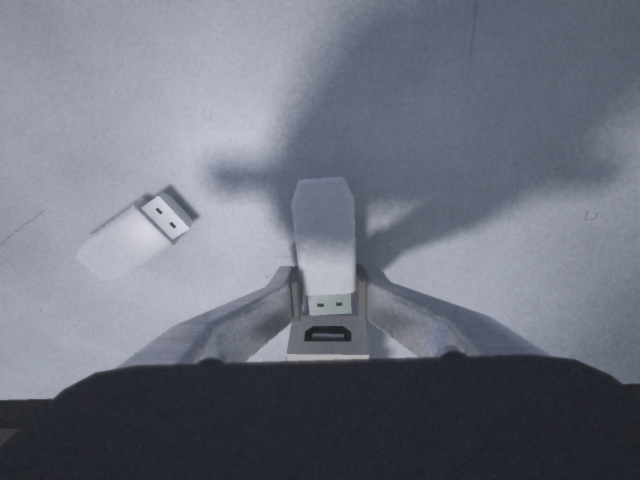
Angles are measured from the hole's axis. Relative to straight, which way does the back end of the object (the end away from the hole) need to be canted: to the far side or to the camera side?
Camera side
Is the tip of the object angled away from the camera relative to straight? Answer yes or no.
no
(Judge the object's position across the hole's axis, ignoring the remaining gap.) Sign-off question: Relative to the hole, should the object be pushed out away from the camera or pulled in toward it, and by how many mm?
In toward the camera, 1.6 mm
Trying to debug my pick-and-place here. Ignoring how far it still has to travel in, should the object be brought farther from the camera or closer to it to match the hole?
Closer
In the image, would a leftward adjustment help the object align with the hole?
Yes
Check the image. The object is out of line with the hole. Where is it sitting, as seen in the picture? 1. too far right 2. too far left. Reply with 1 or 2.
1
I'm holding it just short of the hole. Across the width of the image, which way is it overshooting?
To the right.
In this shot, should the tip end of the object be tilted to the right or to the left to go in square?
It should be tilted to the left.
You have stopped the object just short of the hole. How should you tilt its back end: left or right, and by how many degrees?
Right, 1.7°
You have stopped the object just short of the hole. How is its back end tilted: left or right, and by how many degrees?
Left, 1.7°
